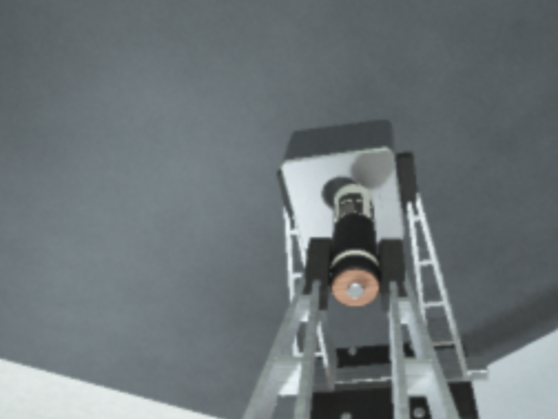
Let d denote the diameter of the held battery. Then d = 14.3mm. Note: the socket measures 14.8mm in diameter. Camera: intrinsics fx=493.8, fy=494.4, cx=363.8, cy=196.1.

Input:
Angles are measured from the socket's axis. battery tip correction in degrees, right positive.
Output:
3
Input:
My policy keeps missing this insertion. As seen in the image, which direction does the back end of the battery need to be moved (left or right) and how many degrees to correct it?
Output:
Left, 3 degrees
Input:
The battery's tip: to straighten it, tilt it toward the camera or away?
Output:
Toward, by 4°.
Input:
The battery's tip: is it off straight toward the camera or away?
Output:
Away, by 4°.
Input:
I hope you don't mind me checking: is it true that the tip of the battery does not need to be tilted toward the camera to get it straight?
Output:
No
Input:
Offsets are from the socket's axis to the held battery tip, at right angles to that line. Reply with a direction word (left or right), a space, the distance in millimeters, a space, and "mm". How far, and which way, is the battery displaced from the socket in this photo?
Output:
right 4.3 mm
